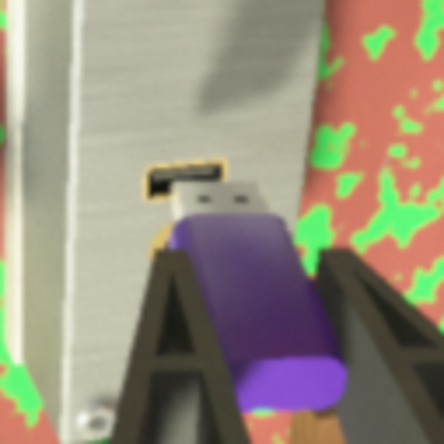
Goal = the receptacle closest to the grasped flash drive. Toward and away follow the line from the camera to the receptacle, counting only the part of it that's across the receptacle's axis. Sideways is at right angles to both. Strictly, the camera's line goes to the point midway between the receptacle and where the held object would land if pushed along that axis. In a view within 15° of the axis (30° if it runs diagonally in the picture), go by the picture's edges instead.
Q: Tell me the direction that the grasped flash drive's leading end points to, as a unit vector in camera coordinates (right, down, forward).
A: [-0.04, -0.54, 0.84]

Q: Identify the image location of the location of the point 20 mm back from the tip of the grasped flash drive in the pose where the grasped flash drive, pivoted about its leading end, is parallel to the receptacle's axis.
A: (275, 263)

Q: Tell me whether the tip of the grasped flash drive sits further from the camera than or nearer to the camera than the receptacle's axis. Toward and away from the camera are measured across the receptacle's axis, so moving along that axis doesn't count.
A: Nearer

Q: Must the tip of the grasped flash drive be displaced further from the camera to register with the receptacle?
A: Yes

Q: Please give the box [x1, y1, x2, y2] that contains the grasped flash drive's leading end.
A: [172, 180, 257, 209]

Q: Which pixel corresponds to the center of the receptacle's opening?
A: (185, 180)

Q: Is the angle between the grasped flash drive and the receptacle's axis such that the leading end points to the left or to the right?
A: Right

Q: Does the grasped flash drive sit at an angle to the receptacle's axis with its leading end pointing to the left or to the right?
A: Right

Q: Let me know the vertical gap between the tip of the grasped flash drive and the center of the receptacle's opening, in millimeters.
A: 12

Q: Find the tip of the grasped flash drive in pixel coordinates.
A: (214, 195)

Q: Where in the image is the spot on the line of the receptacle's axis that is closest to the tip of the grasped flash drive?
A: (216, 214)

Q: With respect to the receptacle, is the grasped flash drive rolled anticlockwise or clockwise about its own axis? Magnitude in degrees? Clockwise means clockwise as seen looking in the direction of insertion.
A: 1° anticlockwise

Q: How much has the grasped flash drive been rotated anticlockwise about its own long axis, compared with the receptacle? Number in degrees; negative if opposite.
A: +1
